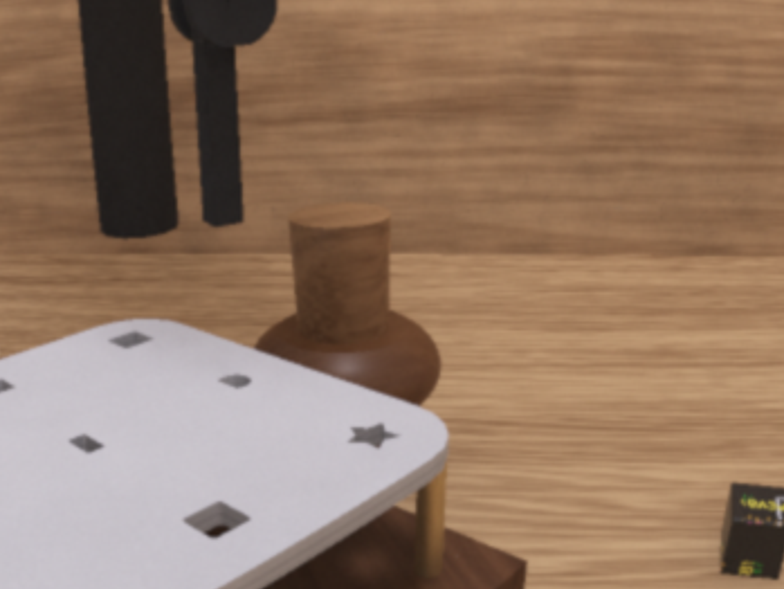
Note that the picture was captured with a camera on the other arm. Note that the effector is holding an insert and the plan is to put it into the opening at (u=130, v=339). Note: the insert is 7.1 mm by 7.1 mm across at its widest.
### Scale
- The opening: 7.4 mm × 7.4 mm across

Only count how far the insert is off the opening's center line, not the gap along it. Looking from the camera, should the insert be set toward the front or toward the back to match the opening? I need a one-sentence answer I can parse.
It should be set toward the front.
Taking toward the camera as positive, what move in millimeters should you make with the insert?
12.1 mm
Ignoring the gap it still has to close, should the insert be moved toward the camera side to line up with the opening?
Yes
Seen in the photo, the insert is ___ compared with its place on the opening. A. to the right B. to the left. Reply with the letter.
A
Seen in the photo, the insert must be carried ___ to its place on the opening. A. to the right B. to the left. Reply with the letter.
B
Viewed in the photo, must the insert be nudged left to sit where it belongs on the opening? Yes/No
Yes
